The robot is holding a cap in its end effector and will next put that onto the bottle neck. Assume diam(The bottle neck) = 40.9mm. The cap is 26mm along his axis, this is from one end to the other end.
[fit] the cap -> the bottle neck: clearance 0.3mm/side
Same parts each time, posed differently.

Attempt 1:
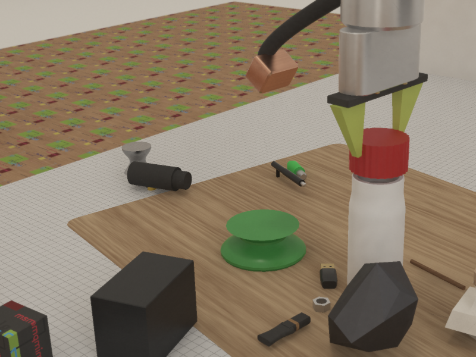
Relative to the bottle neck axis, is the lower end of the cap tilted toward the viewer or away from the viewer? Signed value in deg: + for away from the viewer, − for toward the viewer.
0

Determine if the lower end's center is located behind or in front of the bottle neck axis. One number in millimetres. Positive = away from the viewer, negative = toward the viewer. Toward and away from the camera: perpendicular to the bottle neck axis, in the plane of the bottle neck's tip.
0.0

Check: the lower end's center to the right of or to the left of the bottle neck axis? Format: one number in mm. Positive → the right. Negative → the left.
0.0
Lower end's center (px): (378, 168)
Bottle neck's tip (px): (378, 175)
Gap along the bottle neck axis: 6.0 mm

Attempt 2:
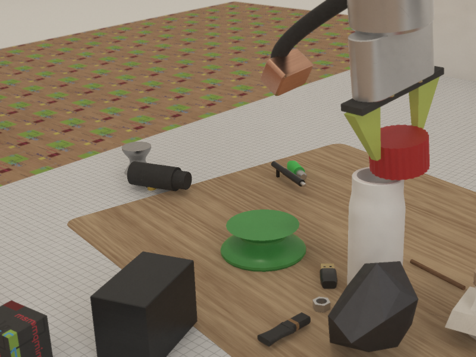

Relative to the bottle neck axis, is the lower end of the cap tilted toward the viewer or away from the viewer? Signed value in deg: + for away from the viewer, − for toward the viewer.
5

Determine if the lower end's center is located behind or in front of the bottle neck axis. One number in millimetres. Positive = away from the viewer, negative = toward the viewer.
-2.0

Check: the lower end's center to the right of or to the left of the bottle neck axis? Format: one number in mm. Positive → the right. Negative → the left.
16.3
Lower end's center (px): (399, 167)
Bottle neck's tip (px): (378, 175)
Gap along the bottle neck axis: 8.4 mm

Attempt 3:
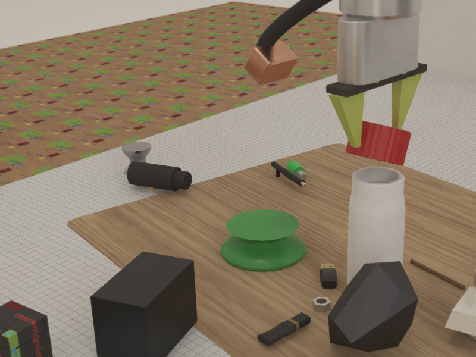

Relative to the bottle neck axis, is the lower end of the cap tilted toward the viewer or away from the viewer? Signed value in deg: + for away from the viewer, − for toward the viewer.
-21

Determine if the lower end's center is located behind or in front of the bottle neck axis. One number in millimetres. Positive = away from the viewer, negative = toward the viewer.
-4.2

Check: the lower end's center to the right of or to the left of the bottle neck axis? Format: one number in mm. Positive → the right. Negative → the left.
-3.4
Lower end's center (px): (374, 159)
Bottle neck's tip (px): (378, 175)
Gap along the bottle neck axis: 15.1 mm

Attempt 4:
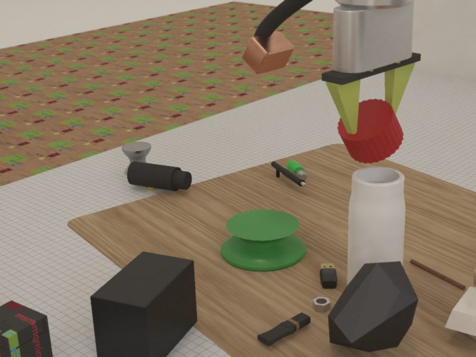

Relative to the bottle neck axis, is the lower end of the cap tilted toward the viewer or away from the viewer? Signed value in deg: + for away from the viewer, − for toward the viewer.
26

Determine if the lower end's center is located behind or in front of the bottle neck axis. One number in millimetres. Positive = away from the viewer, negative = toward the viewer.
19.3

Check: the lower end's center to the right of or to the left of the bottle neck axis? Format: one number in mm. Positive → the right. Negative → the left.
-2.7
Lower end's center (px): (375, 142)
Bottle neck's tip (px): (378, 175)
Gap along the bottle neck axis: 21.0 mm
